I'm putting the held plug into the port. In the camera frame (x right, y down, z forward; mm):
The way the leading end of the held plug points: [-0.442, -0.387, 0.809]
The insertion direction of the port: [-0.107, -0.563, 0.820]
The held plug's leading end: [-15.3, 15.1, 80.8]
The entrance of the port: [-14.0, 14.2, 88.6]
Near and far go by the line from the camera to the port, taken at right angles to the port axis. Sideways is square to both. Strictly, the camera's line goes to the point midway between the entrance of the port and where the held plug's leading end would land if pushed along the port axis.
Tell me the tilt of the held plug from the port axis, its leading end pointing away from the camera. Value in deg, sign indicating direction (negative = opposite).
11
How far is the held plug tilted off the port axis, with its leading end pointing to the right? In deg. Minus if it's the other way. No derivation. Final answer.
-19
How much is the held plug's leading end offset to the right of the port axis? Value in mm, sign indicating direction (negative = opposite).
-2.5
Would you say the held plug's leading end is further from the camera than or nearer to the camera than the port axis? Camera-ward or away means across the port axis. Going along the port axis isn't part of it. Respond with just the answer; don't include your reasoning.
nearer
